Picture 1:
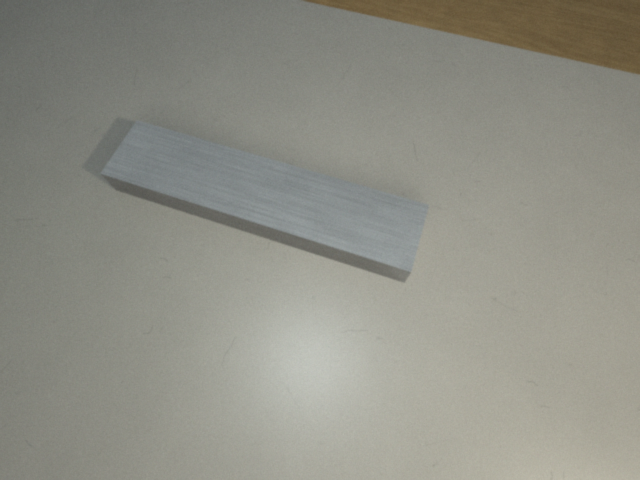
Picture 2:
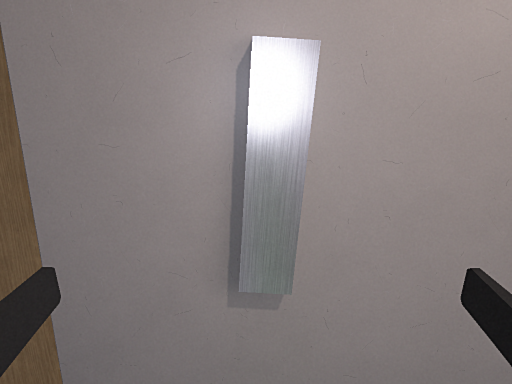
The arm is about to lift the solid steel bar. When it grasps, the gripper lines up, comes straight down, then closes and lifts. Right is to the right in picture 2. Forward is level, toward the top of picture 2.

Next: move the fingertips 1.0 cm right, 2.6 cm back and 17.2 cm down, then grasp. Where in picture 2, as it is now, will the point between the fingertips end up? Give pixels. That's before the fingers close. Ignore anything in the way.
[273, 173]

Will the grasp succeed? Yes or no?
Yes

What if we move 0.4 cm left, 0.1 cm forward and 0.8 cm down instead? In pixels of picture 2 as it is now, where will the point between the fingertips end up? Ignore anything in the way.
[245, 262]

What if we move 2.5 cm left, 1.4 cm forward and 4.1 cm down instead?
[184, 176]

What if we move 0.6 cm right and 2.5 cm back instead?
[280, 361]
